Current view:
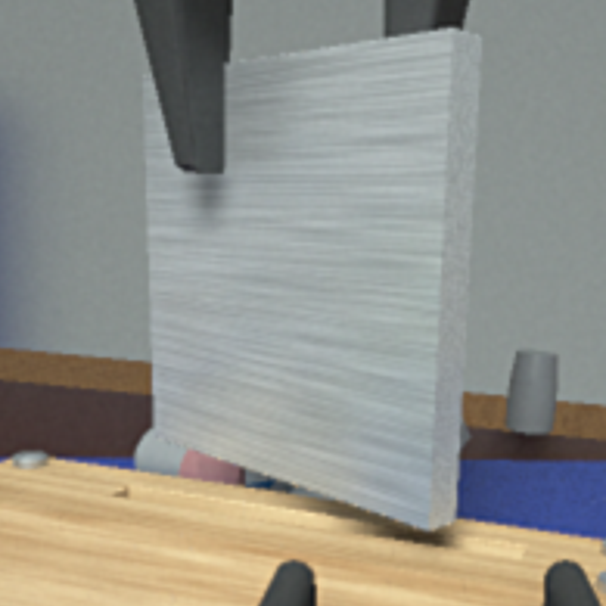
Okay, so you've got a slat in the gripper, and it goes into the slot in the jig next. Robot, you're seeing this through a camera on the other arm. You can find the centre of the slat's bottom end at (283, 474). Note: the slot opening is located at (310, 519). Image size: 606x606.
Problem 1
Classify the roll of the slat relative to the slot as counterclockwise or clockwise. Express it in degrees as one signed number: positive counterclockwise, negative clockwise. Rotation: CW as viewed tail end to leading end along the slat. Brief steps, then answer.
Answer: Across its leading end, its midline runs from (269, 477) to (296, 471)
Matched to the slot, that would run from (276, 478) to (290, 469)
So it's rolled about 28° clockwise
Final answer: -28
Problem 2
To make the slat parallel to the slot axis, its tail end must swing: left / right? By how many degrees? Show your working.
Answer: Leading end at (283, 474)
50 mm back along its center line: (284, 154)
If it were straight, that would be at (295, 155)
The difference has a component of 11.1 px left
At about 6.74 px/mm, that's 11.1 / 6.74 = 1.6 mm
Its tail end leans asin(1.6 / 50) = 2° that way, so its leading end points right
Final answer: 2° right
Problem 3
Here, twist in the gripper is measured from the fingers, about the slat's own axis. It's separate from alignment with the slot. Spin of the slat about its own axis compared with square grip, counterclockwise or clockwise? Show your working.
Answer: Across its leading end, its midline runs from (269, 477) to (296, 471)
Square in the fingers, that would run from (276, 478) to (290, 469)
So it's rolled about 28° clockwise
Final answer: Clockwise
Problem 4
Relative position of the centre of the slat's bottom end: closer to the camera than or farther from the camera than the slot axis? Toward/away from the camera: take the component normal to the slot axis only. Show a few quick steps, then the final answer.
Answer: Leading end at (283, 474), slot at (310, 519)
Gap along the axis ≈ 6.2 mm
Pushed straight in, it lands at (282, 510)
Its miss has a component of 8.6 px farther from the camera
Scale that way ≈ 1.9 px/mm
Offset = 8.6 / 1.9 = 4.5 mm
Final answer: Farther
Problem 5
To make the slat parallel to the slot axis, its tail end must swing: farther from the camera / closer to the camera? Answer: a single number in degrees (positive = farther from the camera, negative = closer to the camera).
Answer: 1
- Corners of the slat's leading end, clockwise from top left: (154, 437), (180, 433), (455, 523), (428, 531)
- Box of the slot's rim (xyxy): [107, 485, 526, 559]
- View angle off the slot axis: 72°
